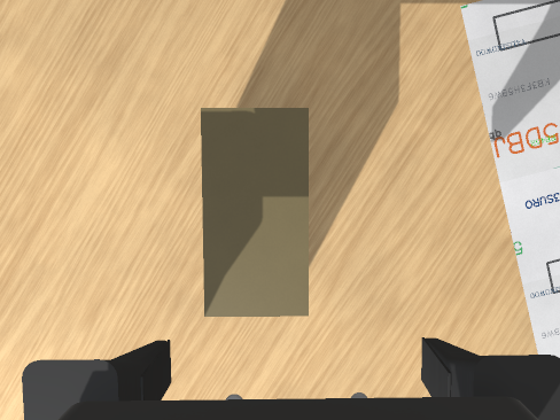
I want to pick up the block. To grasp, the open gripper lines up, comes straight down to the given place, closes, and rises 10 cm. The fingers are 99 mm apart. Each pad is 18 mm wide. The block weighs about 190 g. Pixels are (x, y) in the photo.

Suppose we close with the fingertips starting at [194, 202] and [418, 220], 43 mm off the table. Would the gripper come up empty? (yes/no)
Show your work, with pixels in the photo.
Way in: clear.
The fingers overlap it by 19 mm from their tips.
Width at the pads: 41 mm
Once gripped, the pads press on it head-on.
Weight: about 190 g
Center of mass: [262, 206], 1 mm horizontally from the middle of where it's gripped
The pads can hold that.
Answer: no
